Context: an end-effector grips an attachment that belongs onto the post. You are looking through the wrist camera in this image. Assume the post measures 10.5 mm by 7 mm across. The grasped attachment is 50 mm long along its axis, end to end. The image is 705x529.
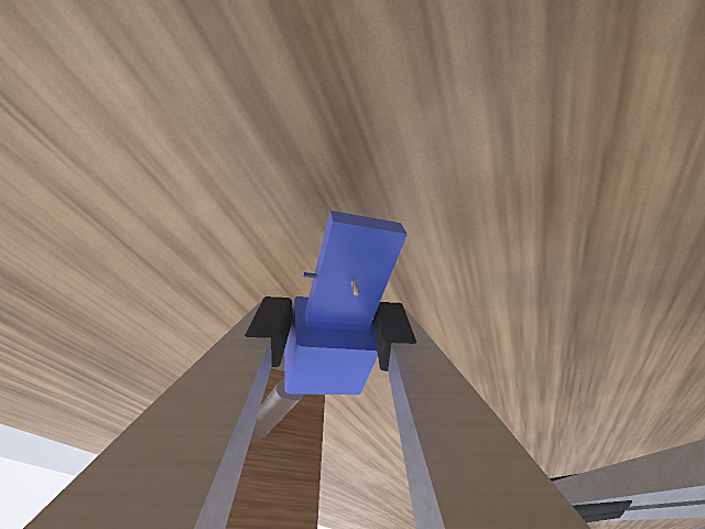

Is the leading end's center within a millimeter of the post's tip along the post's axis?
no
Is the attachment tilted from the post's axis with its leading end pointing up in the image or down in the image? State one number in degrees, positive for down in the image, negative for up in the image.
11
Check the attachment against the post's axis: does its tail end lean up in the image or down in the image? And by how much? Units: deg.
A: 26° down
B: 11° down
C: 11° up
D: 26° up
C
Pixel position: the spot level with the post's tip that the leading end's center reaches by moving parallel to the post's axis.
[292, 399]
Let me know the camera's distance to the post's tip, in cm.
12.7 cm
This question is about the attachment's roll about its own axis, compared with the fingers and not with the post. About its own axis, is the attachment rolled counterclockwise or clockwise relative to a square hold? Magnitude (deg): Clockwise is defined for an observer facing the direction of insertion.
9° counterclockwise
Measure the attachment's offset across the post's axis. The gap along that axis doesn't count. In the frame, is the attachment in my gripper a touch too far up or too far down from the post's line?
down
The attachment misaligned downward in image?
Yes
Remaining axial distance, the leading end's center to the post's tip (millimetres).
25.6 mm
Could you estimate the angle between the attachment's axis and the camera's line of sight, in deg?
41
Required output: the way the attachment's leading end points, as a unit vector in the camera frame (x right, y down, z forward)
[-0.26, 0.80, 0.54]
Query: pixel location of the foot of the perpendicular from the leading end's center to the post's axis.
[318, 356]
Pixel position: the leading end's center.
[321, 367]
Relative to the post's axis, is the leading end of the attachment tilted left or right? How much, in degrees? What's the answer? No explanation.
12° right
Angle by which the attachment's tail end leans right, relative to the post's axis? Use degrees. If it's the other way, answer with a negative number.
-12
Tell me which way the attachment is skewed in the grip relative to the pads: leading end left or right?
left
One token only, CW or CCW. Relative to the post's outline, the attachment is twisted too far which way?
CCW
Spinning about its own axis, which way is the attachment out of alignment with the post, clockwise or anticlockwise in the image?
It's out anticlockwise.
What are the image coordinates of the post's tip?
[290, 389]
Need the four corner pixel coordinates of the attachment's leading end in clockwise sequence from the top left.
[284, 342], [351, 346], [362, 395], [284, 394]
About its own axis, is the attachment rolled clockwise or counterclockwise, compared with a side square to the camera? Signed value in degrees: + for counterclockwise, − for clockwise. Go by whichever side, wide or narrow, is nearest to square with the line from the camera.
20
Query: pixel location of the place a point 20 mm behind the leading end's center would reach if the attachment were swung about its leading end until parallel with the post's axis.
[352, 334]
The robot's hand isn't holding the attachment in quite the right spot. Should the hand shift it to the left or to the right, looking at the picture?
It should shift it to the left.
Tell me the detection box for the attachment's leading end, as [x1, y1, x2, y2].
[284, 342, 362, 395]
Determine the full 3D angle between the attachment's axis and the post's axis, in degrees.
16
